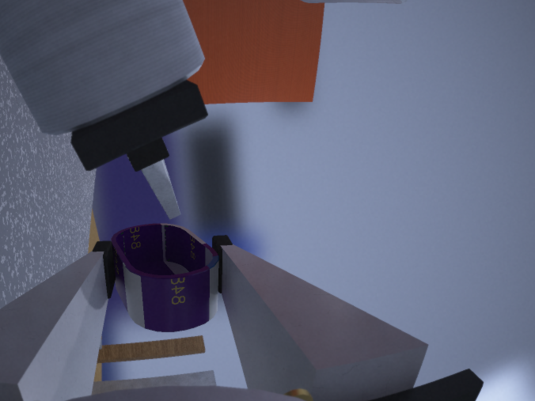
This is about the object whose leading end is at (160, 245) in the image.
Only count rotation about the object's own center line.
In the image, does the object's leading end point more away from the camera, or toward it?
toward
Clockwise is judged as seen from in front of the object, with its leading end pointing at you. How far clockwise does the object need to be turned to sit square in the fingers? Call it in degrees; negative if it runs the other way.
19
